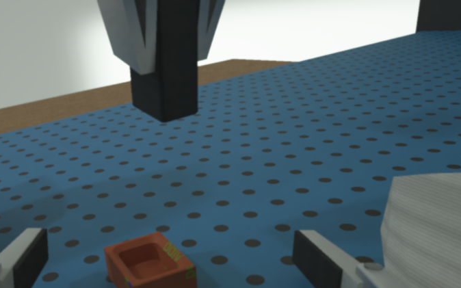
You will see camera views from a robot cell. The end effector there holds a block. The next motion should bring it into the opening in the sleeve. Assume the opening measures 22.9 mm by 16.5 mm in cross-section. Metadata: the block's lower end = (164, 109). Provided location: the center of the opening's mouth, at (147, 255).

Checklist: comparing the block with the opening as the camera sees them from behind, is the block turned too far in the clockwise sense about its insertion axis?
No
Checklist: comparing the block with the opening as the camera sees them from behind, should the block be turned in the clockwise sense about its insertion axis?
Yes
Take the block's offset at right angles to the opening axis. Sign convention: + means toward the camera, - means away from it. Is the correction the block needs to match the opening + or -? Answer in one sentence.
The correction is +.
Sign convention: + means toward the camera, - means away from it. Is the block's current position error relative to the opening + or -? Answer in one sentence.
The error is -.
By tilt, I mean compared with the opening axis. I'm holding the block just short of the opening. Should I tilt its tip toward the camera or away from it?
Toward the camera.
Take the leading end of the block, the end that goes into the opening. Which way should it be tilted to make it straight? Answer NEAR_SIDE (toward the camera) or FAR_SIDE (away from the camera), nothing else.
NEAR_SIDE
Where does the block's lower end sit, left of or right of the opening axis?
right
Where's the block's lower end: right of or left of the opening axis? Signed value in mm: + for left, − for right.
-11
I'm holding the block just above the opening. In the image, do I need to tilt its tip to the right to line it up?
Yes
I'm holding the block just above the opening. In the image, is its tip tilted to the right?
No
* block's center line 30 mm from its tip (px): (159, 10)
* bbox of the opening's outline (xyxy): [115, 236, 181, 277]
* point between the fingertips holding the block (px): (159, 57)
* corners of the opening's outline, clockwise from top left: (115, 248), (154, 236), (181, 263), (138, 277)
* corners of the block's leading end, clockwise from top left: (133, 106), (165, 98), (197, 113), (163, 123)
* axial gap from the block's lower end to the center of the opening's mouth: 51 mm
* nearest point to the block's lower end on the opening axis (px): (130, 116)
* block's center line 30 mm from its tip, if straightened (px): (155, 9)
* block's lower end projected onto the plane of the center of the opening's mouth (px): (176, 247)
